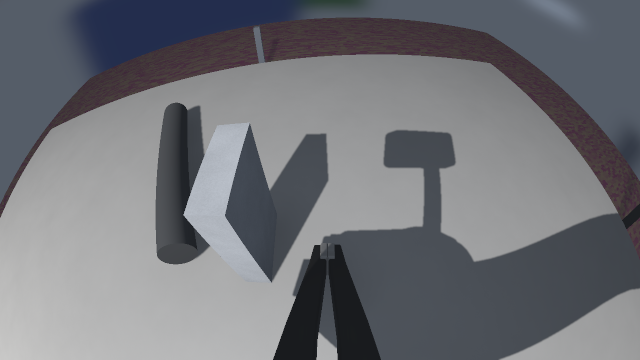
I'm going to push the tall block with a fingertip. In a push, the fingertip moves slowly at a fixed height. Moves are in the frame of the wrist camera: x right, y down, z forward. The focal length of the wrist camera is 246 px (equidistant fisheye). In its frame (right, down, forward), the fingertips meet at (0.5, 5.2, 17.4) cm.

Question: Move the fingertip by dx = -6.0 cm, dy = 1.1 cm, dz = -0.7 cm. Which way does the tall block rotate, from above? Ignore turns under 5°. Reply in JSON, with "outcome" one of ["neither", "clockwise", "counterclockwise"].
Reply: {"outcome": "clockwise"}

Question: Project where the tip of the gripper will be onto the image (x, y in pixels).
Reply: (245, 266)

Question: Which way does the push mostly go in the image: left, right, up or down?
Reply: left

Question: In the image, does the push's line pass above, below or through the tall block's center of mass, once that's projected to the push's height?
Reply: Below it

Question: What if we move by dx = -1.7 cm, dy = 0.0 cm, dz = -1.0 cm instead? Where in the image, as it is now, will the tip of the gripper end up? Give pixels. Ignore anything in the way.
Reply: (303, 256)

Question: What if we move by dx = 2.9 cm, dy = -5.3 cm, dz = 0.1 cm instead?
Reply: (367, 179)

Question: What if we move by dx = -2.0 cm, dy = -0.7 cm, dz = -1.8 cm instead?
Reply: (298, 250)

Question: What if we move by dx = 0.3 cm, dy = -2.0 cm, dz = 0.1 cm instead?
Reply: (331, 225)
